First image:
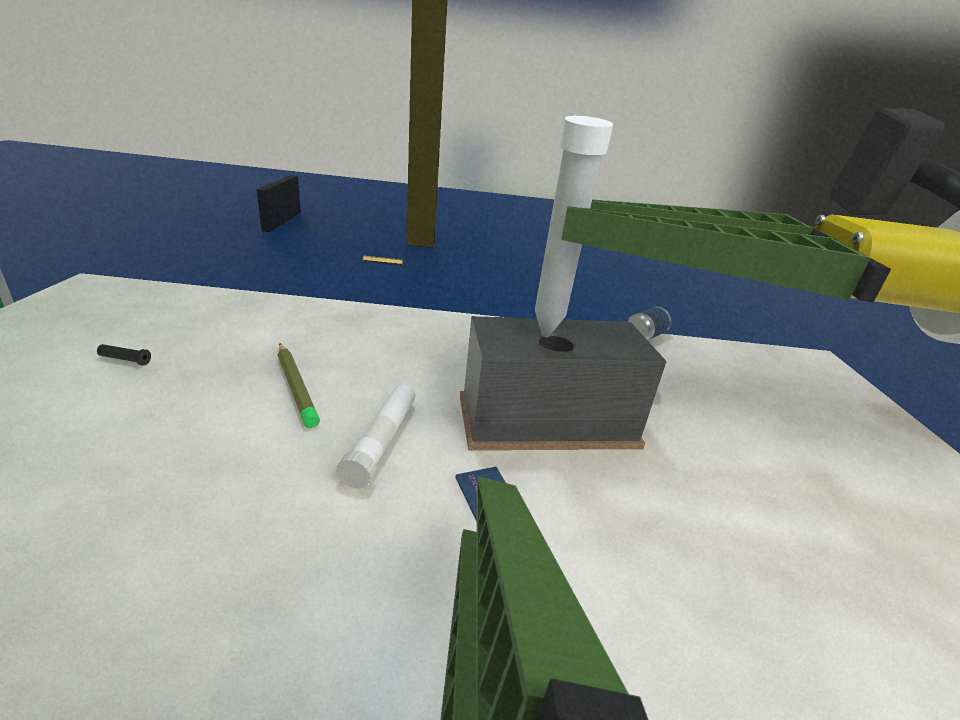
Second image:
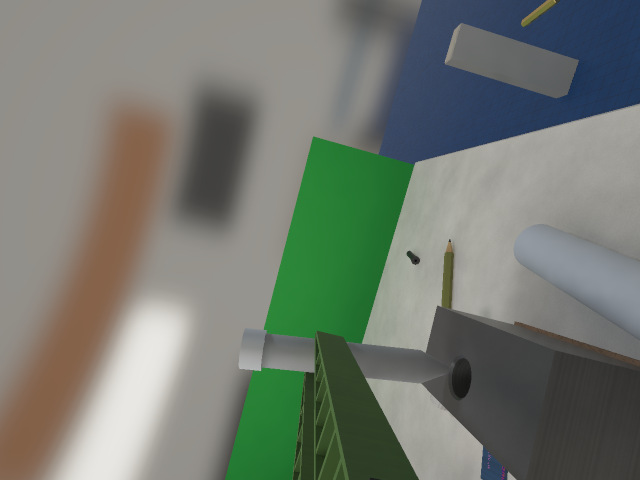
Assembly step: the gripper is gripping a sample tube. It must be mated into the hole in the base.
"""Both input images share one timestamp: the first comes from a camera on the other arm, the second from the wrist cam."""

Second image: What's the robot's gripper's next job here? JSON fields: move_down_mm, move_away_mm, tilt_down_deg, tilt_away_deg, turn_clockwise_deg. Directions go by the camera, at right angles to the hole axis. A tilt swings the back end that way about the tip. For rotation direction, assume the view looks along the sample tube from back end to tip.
{"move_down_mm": 2.6, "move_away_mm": -6.4, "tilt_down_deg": -7, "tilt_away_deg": -3, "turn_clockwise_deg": 0}
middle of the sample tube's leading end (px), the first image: (545, 335)
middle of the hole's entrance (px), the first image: (556, 342)
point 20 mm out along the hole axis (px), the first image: (562, 310)
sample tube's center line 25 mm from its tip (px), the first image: (553, 296)
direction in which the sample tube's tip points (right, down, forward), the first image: [-0.08, 0.80, 0.60]
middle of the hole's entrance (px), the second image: (459, 377)
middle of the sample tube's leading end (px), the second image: (447, 369)
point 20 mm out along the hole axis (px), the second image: (423, 368)
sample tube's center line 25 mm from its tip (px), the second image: (402, 364)
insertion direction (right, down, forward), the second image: [0.97, 0.25, 0.08]
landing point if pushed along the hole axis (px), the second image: (453, 370)
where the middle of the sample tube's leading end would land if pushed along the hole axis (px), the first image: (544, 340)
